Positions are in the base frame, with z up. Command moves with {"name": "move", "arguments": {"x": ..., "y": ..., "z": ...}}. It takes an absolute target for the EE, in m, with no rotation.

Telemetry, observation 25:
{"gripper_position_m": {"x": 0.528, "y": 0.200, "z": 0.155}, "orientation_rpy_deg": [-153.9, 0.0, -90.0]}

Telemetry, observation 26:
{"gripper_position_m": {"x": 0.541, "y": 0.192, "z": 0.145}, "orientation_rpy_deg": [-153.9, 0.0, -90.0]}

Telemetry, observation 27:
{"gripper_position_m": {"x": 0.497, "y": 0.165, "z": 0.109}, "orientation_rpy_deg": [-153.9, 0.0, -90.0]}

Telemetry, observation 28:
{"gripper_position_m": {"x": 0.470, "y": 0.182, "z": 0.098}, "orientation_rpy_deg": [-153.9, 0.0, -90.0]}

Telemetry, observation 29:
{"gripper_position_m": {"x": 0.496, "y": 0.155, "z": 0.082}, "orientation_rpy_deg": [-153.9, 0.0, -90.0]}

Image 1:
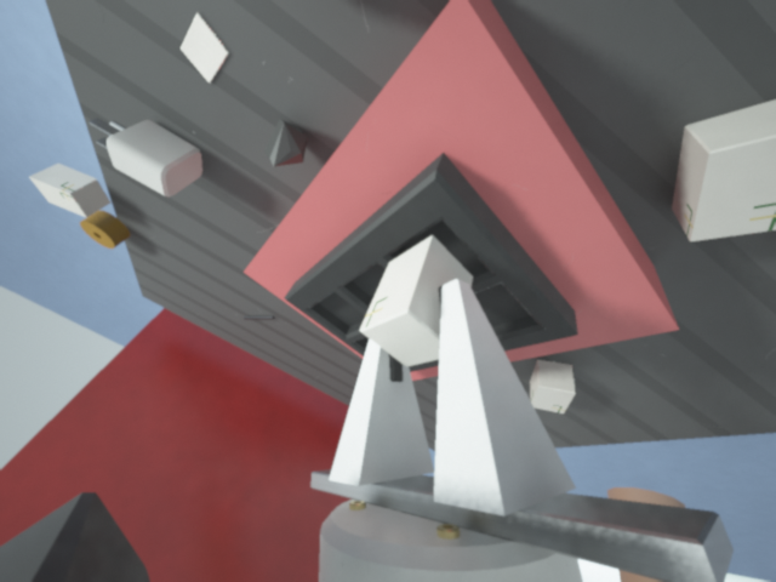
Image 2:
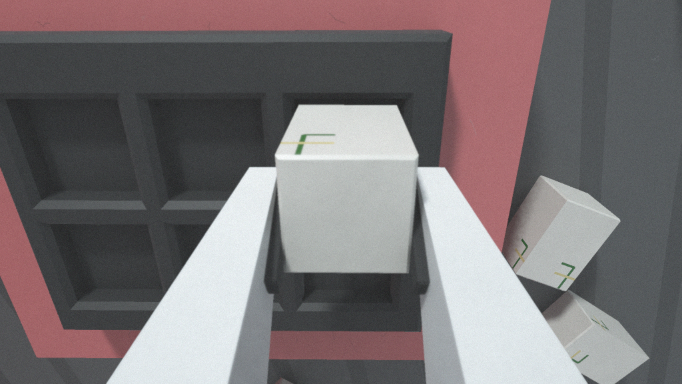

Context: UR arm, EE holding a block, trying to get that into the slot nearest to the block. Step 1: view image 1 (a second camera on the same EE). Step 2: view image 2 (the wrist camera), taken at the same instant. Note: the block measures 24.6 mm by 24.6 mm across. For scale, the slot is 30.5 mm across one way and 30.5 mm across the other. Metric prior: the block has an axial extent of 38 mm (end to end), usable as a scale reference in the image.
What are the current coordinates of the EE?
{"x": 0.496, "y": 0.155, "z": 0.082}
